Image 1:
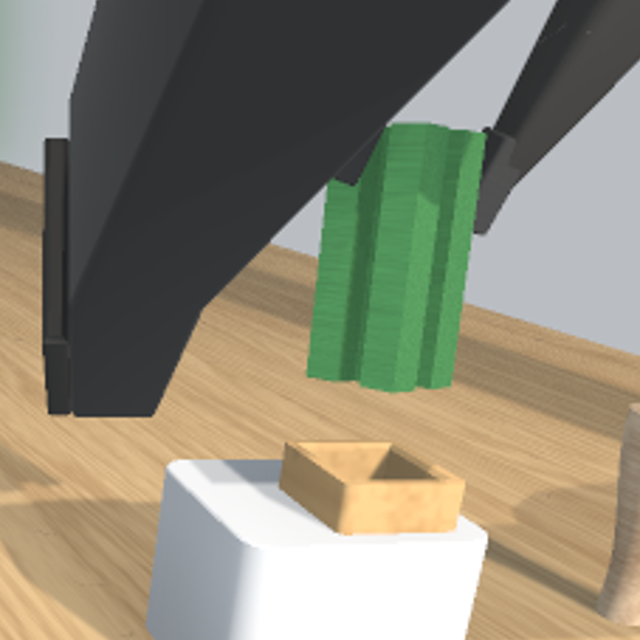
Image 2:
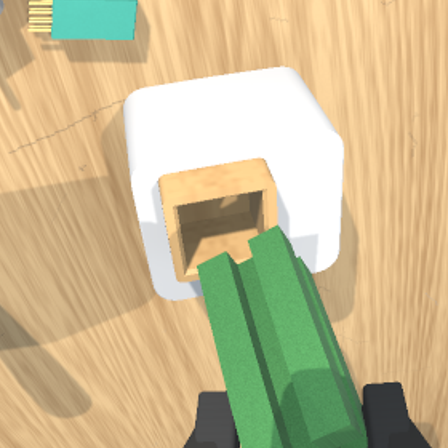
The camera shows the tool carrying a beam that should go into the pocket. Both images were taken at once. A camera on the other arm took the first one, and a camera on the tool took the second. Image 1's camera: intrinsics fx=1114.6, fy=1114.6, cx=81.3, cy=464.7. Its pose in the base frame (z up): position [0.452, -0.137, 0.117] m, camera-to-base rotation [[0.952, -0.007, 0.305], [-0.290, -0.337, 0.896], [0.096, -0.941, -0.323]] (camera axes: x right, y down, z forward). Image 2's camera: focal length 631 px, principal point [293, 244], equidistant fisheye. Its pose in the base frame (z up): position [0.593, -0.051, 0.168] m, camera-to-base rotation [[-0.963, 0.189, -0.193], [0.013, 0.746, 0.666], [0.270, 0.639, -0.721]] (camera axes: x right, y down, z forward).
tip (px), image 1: [378, 382]
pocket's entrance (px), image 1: [372, 461]
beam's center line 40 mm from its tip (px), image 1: [404, 172]
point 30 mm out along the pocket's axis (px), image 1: [400, 317]
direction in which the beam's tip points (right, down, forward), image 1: [-0.06, 0.97, 0.22]
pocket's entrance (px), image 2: [224, 234]
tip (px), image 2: [256, 269]
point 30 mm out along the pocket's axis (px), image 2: [250, 321]
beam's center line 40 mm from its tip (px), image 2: [305, 425]
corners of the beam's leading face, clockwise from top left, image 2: [196, 265], [278, 224], [311, 272], [236, 308]
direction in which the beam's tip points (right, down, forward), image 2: [-0.27, -0.72, 0.64]
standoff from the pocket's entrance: 0.0176 m
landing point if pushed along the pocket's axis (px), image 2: [239, 221]
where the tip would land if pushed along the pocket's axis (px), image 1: [362, 466]

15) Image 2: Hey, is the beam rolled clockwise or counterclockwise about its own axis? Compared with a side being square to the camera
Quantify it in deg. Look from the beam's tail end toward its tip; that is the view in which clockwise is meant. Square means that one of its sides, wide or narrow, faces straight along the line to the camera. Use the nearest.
counterclockwise, 14 degrees

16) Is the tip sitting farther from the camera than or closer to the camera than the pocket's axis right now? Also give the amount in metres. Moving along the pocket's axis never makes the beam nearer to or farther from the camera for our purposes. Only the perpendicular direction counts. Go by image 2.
closer, 0.0022 m

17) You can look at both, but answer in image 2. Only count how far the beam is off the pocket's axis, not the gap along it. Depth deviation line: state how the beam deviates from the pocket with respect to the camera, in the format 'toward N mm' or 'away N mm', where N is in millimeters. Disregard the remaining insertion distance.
toward 2.2 mm

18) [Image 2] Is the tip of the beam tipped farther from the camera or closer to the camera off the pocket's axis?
closer

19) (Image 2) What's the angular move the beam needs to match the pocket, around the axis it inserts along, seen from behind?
24 degrees clockwise

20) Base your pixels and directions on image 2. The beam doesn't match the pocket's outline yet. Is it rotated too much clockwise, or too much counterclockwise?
It's rotated too much counterclockwise.

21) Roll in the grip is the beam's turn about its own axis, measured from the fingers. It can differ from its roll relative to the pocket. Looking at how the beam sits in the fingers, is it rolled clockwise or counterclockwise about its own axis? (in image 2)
counterclockwise

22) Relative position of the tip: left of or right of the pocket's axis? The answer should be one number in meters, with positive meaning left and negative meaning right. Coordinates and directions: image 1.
0.0019
